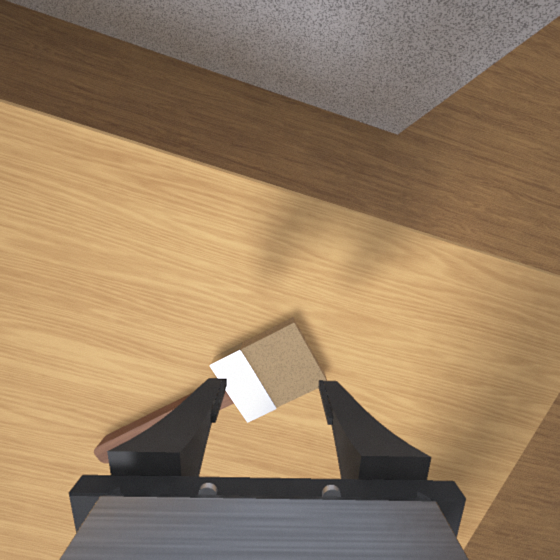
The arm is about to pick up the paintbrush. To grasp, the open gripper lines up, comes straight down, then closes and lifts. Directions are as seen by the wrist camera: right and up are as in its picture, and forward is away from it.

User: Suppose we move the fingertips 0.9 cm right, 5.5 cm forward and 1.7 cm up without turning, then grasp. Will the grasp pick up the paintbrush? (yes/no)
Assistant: no
